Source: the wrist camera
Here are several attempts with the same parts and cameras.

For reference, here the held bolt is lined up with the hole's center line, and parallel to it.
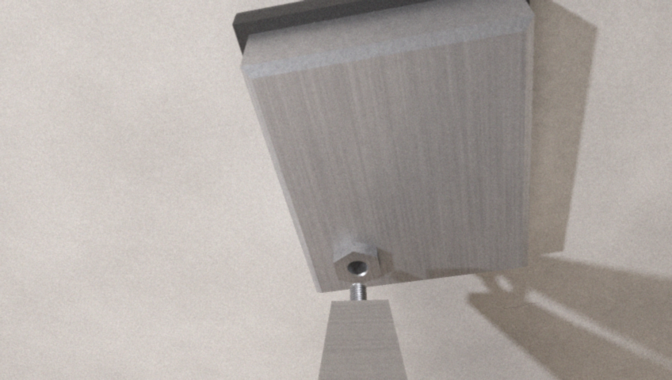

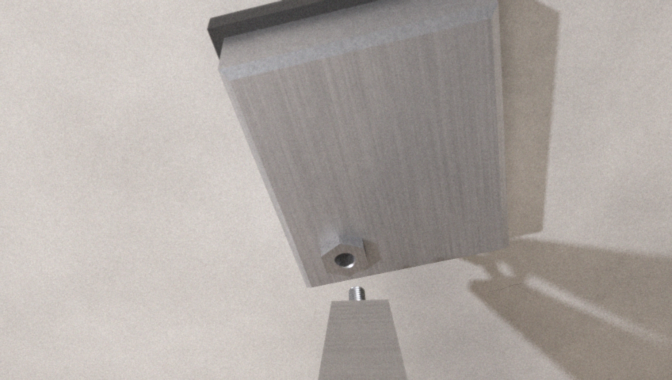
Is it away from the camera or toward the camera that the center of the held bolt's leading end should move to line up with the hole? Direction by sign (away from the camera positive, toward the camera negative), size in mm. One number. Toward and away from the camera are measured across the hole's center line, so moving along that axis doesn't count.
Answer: -0.6
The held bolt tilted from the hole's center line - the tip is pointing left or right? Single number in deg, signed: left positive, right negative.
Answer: -2
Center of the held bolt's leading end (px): (356, 291)
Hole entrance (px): (344, 260)
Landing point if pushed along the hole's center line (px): (353, 261)

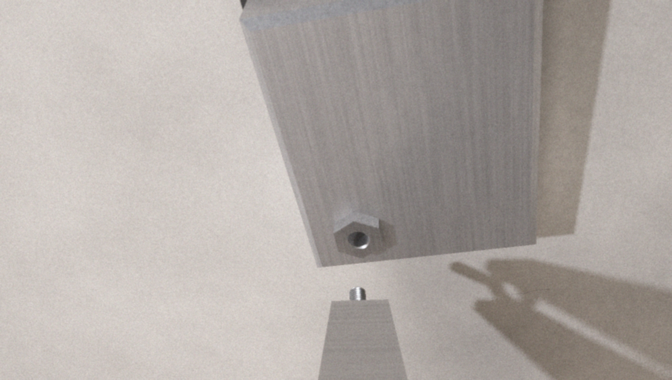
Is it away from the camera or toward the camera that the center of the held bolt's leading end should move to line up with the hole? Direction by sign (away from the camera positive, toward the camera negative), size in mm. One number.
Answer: -9.7
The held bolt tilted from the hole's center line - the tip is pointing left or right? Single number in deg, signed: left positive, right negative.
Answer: 3
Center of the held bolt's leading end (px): (357, 292)
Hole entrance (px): (358, 240)
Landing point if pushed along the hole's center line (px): (357, 269)

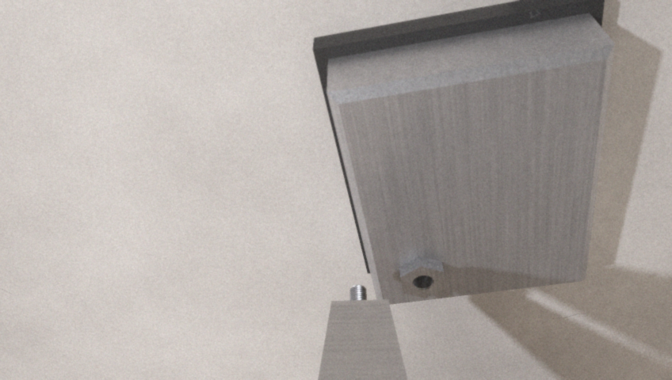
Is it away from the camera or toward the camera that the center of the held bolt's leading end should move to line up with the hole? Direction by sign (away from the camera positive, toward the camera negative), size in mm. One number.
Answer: 7.1
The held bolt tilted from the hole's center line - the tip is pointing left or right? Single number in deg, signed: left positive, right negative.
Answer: 0
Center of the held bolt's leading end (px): (358, 290)
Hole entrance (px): (423, 282)
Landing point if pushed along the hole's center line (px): (357, 268)
